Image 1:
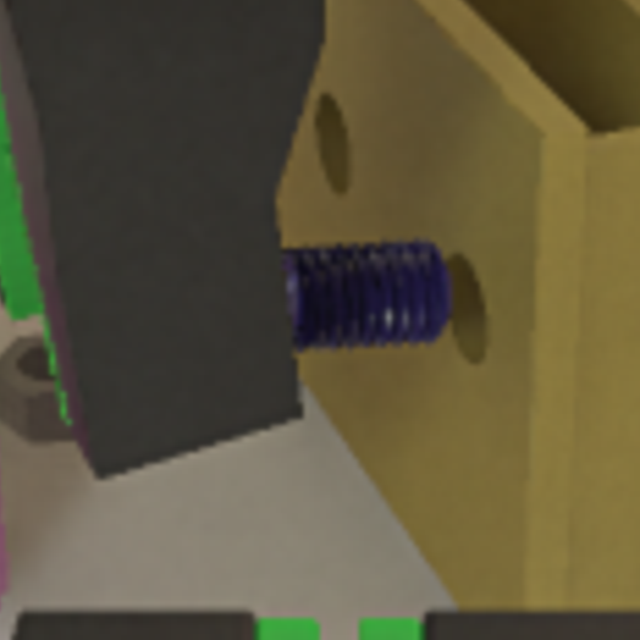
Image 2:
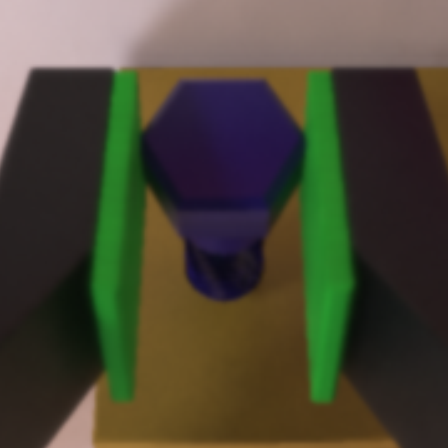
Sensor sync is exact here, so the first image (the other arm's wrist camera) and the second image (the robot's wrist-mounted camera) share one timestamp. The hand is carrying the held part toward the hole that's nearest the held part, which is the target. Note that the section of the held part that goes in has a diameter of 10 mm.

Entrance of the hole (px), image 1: (465, 308)
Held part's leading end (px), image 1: (431, 291)
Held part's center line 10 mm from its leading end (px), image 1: (331, 297)
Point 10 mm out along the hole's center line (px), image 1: (367, 328)
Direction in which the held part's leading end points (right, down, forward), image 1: [0.93, -0.11, 0.35]
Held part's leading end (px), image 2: (224, 268)
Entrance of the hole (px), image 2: (224, 264)
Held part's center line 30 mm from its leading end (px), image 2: (222, 153)
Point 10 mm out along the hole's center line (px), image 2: (224, 223)
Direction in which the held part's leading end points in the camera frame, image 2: [0.01, 0.54, 0.84]
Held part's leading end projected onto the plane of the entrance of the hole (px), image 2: (224, 282)
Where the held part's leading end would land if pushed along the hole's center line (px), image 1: (466, 284)
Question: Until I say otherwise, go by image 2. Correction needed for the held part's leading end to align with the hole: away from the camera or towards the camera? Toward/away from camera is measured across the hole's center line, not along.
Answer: Away
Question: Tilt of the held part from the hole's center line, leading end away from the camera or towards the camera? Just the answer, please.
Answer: Away
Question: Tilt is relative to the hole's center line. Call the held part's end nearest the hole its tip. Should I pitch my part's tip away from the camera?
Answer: No.
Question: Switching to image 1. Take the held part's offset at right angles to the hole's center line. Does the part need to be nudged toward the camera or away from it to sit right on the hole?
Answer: Away from it
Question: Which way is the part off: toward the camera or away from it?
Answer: Toward the camera, 1.4 mm.
